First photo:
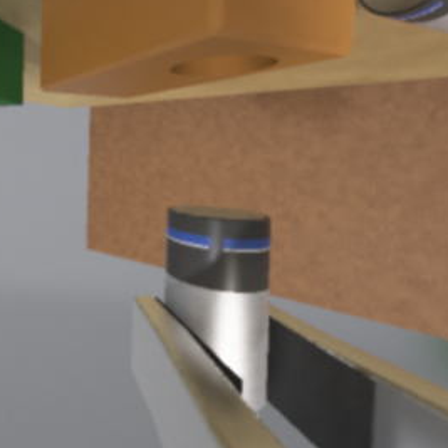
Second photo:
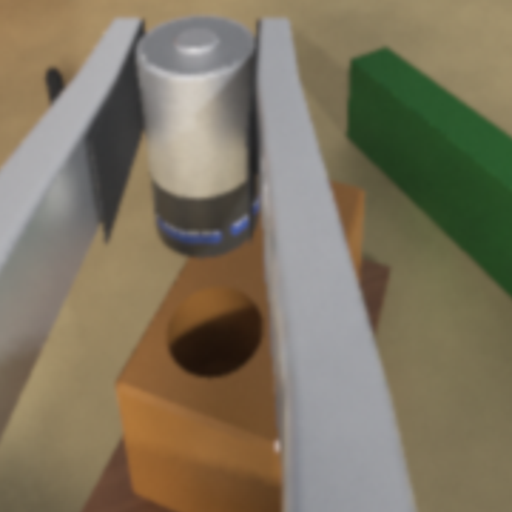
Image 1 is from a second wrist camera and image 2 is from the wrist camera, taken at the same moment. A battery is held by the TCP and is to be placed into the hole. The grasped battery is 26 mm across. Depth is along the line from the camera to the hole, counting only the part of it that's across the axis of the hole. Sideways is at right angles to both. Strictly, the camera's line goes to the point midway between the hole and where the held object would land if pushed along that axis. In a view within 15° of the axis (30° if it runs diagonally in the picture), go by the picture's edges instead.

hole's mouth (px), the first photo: (220, 66)
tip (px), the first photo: (216, 211)
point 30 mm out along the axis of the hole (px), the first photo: (217, 171)
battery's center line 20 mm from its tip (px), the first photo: (214, 280)
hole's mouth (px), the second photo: (215, 329)
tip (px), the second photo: (208, 215)
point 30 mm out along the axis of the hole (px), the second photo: (209, 249)
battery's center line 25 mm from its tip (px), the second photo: (202, 135)
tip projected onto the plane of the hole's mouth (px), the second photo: (215, 329)
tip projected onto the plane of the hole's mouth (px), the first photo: (220, 66)
